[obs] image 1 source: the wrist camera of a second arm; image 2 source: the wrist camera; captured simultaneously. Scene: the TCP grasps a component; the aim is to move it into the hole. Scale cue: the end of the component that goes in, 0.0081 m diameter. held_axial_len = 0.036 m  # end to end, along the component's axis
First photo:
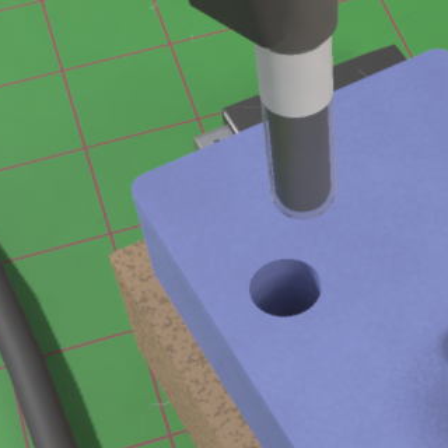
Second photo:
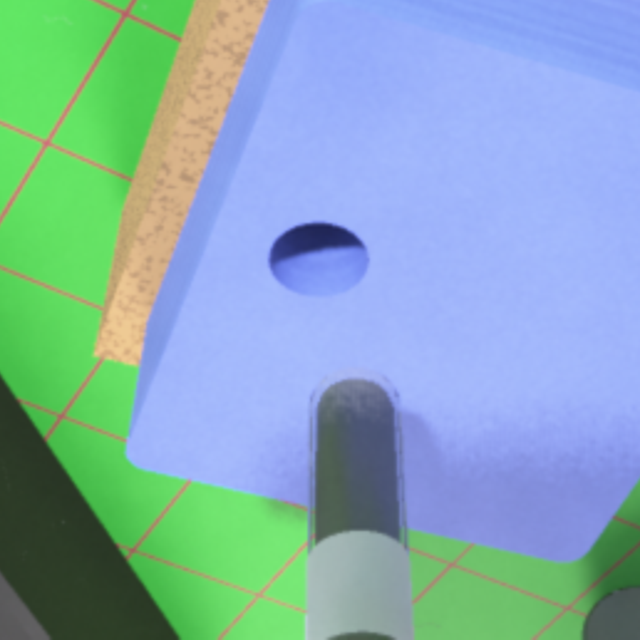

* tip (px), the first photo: (303, 197)
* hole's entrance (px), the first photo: (285, 287)
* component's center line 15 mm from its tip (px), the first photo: (297, 107)
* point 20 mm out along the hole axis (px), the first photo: (273, 186)
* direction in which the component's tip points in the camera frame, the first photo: [0.02, 0.53, 0.85]
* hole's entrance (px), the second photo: (318, 260)
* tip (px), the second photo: (354, 395)
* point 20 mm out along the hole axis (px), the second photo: (314, 419)
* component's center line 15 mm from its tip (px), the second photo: (357, 538)
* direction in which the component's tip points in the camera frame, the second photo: [-0.02, -0.56, 0.83]
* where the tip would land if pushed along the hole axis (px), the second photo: (354, 270)
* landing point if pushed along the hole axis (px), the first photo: (310, 276)
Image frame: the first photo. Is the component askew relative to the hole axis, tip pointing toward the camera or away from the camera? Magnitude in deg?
0°
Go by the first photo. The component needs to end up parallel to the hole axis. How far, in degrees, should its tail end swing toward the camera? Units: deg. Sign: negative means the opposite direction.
0
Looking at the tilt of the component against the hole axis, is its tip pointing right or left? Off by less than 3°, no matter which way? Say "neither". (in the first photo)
neither
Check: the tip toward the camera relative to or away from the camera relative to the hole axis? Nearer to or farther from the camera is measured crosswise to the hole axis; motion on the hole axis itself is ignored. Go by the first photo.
away
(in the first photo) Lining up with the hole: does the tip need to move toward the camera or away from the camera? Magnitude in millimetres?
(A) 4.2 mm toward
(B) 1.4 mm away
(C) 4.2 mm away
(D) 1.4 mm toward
D
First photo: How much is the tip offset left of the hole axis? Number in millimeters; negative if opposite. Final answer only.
-3.5
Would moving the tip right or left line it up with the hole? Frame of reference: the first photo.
left
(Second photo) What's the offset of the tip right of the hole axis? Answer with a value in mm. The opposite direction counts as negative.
3.5
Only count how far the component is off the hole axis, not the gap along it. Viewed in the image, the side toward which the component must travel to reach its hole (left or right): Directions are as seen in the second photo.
Left
